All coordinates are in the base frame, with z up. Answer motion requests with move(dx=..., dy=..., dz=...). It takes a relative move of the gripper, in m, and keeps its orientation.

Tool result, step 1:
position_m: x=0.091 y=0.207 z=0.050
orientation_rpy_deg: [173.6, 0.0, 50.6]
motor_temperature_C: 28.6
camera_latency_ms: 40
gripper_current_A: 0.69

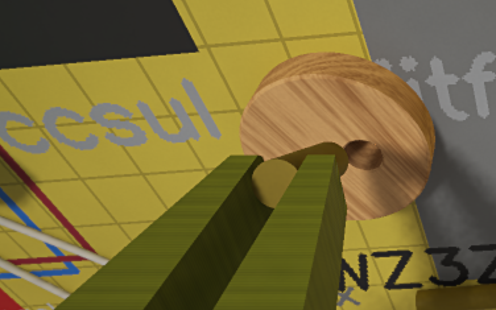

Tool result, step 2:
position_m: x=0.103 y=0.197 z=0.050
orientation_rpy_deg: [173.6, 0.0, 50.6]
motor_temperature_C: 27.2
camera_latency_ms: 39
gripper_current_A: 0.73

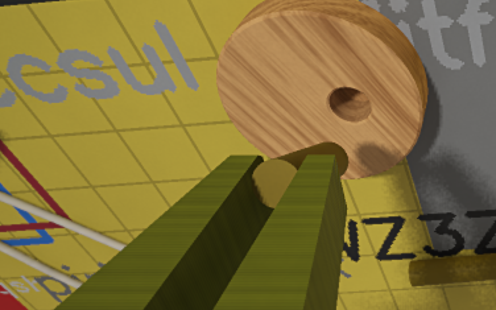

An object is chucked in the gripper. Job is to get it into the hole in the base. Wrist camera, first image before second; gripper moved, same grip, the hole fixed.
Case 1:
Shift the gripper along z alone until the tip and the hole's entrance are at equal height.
move(dx=0.000, dy=0.000, dz=-0.018)
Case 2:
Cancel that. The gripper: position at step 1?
x=0.091 y=0.207 z=0.050
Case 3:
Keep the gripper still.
move(dx=0.000, dy=0.000, dz=0.000)
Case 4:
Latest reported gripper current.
0.73 A
